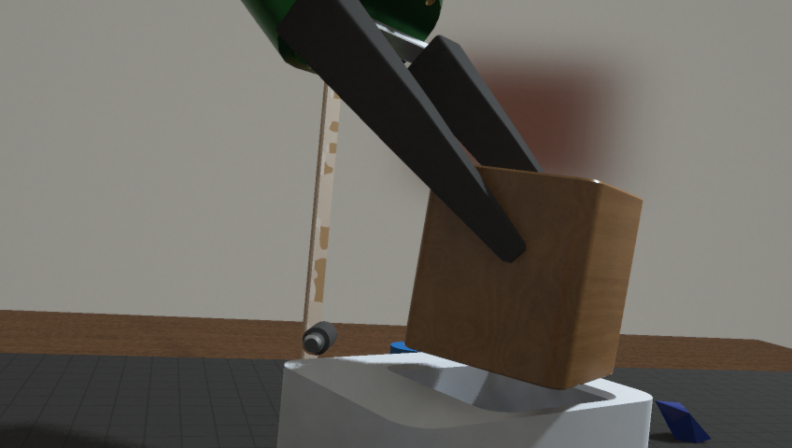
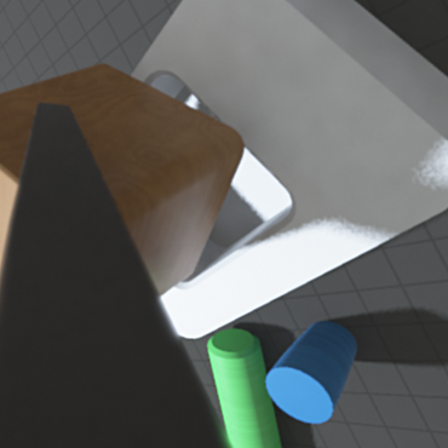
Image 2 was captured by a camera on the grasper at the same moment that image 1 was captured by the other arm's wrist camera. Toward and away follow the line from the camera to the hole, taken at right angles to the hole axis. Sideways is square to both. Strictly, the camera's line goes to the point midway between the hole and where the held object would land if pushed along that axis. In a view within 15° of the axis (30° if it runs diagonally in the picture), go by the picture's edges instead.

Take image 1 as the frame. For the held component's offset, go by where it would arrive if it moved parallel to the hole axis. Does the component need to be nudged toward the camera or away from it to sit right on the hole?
Away from it
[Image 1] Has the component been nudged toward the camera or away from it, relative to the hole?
Toward it
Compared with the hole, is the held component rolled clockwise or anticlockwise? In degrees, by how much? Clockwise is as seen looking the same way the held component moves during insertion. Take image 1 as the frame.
21.5 deg anticlockwise
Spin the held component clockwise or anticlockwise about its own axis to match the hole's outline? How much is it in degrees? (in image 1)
21.5 deg clockwise
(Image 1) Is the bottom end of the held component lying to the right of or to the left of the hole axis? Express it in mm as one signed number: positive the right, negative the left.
3.3
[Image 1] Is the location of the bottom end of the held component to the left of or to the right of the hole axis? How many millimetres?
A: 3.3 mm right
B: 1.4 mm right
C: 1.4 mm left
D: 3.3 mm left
A
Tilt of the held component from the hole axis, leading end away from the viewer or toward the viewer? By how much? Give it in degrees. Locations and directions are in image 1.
1.3 deg toward
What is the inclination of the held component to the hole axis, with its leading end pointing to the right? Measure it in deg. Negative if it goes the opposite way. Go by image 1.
-4.3
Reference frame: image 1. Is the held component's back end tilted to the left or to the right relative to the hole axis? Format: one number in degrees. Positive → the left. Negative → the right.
-4.3
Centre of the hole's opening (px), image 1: [498, 381]
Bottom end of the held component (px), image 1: [510, 360]
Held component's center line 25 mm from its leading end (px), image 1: [522, 290]
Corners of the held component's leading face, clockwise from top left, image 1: [399, 345], [474, 336], [614, 373], [559, 392]
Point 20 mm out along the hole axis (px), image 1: [504, 327]
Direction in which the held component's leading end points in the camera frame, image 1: [-0.17, 0.99, 0.02]
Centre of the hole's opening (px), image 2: [170, 188]
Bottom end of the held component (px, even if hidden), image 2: [143, 170]
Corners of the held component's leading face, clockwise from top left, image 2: [96, 59], [249, 137], [188, 279], [74, 192]
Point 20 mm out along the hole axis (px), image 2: [137, 209]
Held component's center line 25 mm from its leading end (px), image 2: [91, 197]
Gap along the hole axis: 10.2 mm
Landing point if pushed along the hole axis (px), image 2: [160, 161]
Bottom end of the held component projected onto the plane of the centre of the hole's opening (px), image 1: [507, 388]
